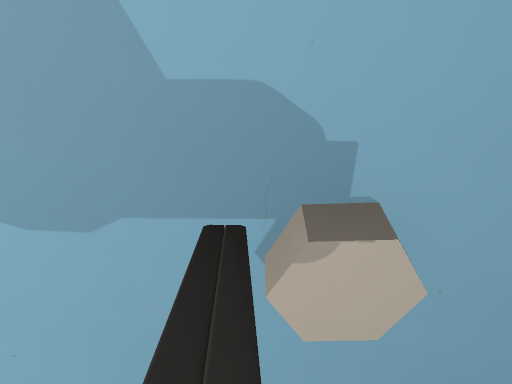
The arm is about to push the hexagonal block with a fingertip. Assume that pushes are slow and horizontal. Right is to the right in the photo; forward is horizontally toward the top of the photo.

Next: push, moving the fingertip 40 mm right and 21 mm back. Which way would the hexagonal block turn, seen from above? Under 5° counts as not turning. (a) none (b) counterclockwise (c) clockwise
a

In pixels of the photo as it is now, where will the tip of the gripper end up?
[344, 281]
